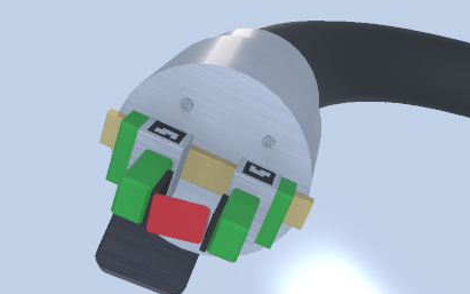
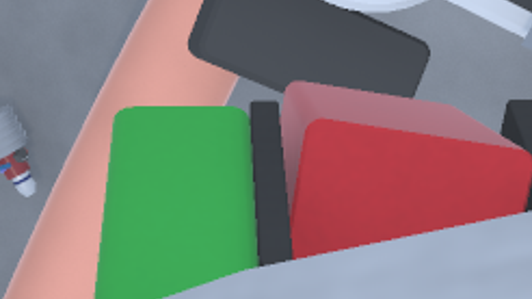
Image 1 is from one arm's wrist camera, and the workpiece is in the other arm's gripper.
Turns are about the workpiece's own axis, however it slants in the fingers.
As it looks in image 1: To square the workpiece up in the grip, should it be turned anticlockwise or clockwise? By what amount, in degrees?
clockwise, 9.1°
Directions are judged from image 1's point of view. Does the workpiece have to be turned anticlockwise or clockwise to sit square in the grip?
clockwise
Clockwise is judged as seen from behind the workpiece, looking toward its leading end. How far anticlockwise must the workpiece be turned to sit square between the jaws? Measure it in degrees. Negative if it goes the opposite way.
9.1
